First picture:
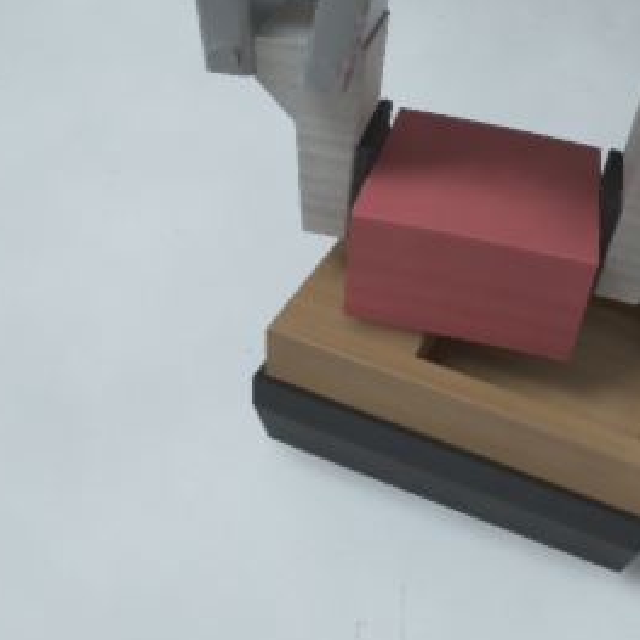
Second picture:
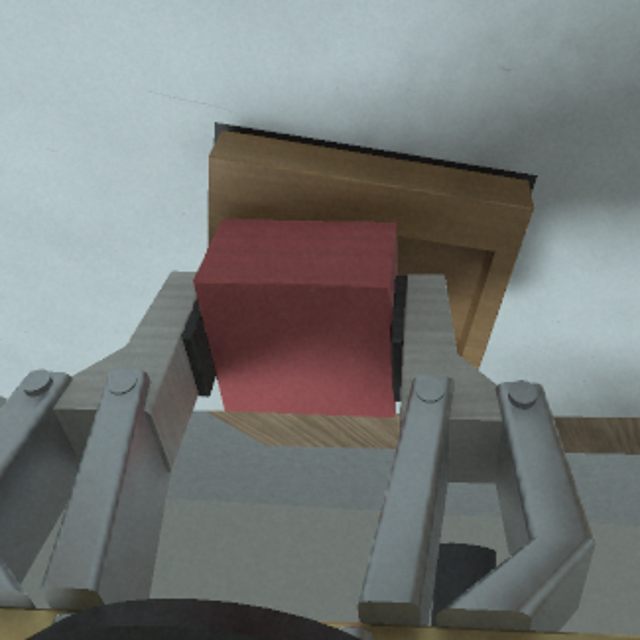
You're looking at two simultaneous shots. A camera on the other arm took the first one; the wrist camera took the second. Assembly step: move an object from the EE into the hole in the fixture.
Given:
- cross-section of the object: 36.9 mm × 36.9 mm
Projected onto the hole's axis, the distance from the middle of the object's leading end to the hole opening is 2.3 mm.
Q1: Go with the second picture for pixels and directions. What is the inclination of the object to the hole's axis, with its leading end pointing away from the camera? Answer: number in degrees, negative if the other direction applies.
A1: 0
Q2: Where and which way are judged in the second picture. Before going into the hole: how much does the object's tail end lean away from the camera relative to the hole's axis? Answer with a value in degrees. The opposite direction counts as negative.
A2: 0
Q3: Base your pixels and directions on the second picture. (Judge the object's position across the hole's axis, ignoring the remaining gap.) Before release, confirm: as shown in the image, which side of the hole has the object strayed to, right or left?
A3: Left
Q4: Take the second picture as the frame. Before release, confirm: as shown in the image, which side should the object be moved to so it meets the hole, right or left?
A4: Right
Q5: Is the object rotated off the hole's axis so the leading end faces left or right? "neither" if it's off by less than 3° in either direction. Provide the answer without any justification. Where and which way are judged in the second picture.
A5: neither
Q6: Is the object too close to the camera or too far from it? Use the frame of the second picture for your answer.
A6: Too close
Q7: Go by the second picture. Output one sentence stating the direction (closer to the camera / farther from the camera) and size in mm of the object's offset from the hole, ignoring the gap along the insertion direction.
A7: The object is 4.0 mm closer to the camera.
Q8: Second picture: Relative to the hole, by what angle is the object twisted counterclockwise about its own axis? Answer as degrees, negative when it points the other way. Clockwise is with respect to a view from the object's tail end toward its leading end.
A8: 11
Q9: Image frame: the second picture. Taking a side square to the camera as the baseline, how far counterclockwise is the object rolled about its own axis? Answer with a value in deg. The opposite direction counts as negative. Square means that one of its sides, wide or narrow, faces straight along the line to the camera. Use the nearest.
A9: 15
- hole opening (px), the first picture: (558, 327)
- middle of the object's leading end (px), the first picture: (470, 271)
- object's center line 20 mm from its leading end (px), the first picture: (489, 174)
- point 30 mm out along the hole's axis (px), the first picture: (605, 181)
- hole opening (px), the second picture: (393, 302)
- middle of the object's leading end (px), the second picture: (316, 286)
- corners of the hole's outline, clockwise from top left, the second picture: (318, 223), (495, 251), (457, 370), (302, 347)
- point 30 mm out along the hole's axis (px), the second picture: (385, 410)
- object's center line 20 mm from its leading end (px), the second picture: (300, 354)
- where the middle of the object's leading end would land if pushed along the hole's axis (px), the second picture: (318, 279)
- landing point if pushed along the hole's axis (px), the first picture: (468, 281)
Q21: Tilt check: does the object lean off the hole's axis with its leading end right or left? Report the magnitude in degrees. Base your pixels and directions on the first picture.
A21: right, 1°
